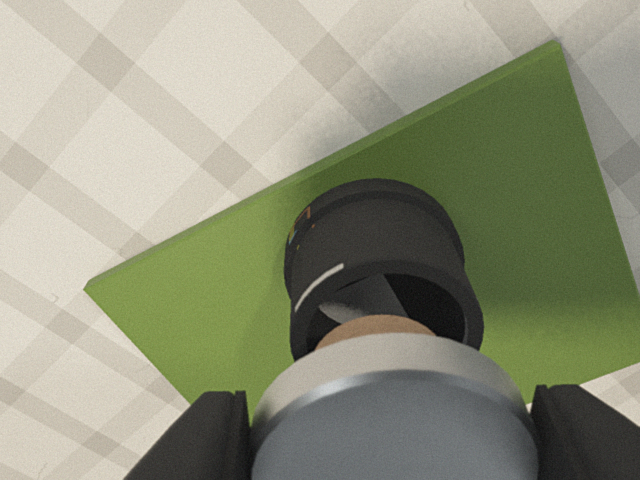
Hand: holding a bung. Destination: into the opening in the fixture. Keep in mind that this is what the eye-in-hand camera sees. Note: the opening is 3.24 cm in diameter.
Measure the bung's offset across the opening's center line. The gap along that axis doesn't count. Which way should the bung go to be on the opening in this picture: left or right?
right
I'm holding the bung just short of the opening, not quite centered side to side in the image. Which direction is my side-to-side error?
Leftward.
